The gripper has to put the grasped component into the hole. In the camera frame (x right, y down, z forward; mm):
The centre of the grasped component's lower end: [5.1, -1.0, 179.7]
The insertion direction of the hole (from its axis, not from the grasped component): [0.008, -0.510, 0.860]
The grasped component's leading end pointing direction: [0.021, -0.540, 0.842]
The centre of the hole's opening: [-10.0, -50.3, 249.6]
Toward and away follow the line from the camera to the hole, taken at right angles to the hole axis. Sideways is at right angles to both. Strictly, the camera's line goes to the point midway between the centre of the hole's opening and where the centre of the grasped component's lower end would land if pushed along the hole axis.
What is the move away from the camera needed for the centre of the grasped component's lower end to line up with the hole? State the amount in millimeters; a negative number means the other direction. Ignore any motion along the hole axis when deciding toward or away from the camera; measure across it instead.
-6.1
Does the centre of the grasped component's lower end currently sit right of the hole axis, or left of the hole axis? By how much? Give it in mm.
16.1 mm right
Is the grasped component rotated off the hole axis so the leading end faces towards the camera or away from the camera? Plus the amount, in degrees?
2 deg towards
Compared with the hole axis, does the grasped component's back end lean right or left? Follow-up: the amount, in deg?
1 deg left
